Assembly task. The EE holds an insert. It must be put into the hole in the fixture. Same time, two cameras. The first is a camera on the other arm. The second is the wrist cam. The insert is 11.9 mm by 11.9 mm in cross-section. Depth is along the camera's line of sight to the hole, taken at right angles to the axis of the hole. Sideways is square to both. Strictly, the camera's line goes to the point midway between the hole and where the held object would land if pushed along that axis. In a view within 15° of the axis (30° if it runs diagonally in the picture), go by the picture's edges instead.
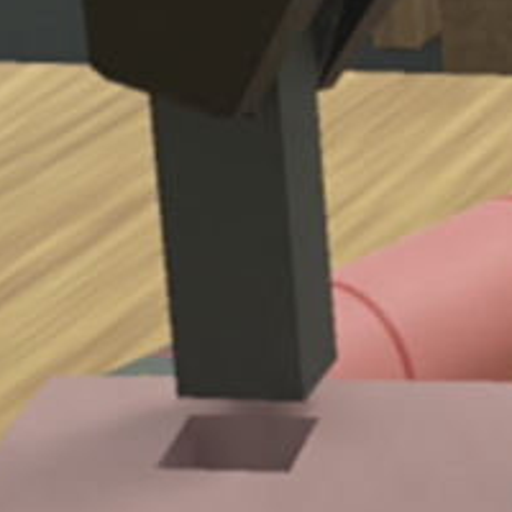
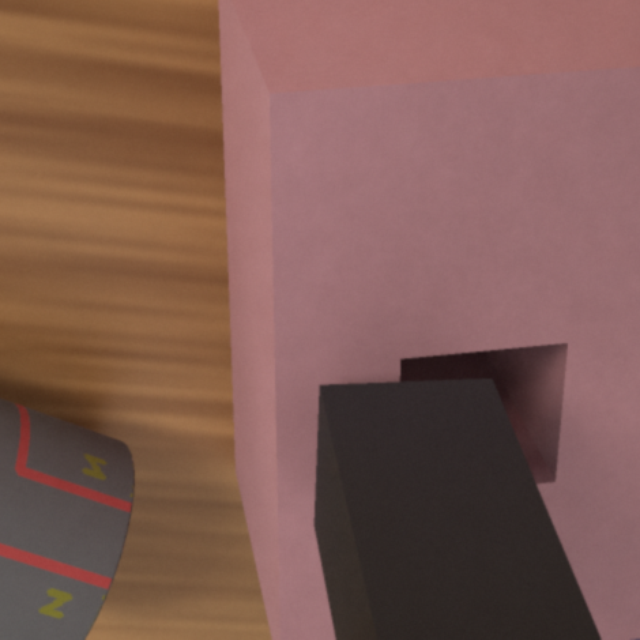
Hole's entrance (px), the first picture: (238, 442)
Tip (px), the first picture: (258, 378)
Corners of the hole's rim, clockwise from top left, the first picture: (190, 414), (319, 417), (289, 473), (154, 468)
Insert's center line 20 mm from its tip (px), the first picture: (240, 168)
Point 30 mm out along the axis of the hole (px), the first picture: (204, 125)
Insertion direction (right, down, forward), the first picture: [0.14, 0.94, 0.30]
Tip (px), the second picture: (401, 453)
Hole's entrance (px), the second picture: (480, 422)
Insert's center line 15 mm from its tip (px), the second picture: (443, 595)
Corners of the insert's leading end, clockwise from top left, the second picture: (319, 384), (492, 378), (477, 518), (313, 525)
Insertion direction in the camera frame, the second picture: [-0.15, -0.47, 0.87]
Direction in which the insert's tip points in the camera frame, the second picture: [-0.09, -0.47, 0.88]
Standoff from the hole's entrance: 3.5 mm
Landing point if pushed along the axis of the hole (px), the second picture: (390, 425)
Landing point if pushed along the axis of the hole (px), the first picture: (261, 413)
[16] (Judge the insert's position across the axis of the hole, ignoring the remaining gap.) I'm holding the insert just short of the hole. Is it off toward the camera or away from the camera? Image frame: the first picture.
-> It's off away from the camera.
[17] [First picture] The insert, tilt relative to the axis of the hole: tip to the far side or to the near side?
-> Near side
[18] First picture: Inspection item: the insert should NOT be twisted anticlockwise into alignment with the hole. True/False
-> False
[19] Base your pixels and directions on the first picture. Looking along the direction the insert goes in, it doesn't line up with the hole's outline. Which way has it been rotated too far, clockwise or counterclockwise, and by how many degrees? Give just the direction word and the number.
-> clockwise 2
